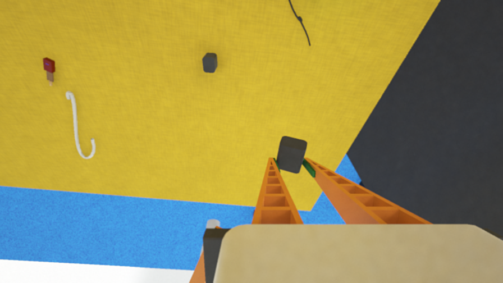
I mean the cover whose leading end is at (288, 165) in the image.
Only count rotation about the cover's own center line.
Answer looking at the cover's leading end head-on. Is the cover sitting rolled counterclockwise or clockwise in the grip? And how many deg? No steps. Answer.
19° counterclockwise

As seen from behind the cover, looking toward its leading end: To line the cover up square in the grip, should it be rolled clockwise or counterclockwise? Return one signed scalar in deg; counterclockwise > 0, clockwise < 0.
19

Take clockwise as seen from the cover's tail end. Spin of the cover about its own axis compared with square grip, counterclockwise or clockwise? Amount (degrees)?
19° clockwise

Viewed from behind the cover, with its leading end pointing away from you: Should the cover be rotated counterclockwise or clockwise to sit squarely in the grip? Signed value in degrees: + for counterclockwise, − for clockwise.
19

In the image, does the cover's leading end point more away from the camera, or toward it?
away
